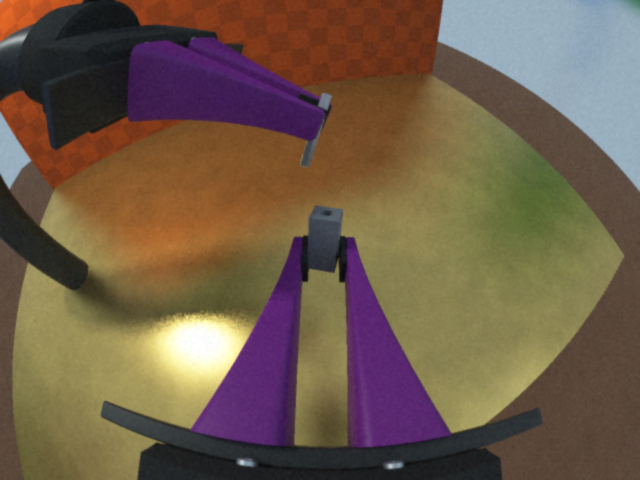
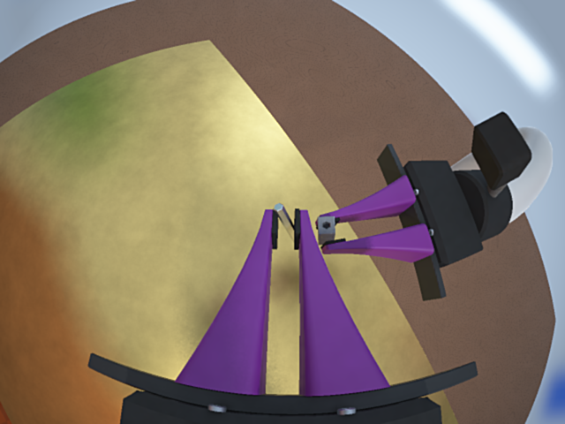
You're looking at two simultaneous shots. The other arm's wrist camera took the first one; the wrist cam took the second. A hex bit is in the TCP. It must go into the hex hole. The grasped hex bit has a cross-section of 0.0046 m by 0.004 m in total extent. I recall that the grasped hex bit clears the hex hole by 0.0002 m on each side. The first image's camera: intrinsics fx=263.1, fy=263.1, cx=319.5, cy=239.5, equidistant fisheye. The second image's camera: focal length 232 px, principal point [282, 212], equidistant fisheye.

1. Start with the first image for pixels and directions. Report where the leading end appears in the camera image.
[304, 166]
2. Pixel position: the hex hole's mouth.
[326, 212]
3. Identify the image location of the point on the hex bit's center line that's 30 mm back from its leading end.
[325, 98]
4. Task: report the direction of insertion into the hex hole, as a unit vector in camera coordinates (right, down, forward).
[-0.05, 0.84, 0.54]
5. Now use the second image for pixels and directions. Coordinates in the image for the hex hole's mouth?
[326, 224]
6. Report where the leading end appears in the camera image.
[297, 241]
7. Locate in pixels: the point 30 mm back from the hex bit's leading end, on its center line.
[279, 209]
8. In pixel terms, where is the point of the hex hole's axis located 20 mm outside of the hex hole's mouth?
[327, 211]
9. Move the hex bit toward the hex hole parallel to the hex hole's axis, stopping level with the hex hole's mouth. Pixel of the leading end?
[299, 247]
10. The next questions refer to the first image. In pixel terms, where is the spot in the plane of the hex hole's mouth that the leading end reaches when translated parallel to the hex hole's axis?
[303, 192]
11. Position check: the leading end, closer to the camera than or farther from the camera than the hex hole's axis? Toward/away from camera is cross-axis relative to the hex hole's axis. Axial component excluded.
Farther
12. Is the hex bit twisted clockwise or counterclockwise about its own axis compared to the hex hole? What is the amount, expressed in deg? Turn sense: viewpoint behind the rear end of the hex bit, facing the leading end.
Can't tell exactly from this view: probably between 23° clockwise and 8° counterclockwise. I'd look again from closer, or from another side.
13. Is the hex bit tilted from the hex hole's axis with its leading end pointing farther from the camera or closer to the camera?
Closer
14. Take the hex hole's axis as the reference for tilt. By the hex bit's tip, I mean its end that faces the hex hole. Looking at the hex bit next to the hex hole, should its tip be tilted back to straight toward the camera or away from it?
Its tip should be tilted back away from the camera.
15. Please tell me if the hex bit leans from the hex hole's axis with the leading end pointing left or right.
Left
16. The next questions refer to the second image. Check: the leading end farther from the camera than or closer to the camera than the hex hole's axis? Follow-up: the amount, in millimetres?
Closer, 12.6 mm
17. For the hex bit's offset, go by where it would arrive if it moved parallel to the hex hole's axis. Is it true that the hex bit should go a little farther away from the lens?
Yes
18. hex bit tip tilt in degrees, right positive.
10
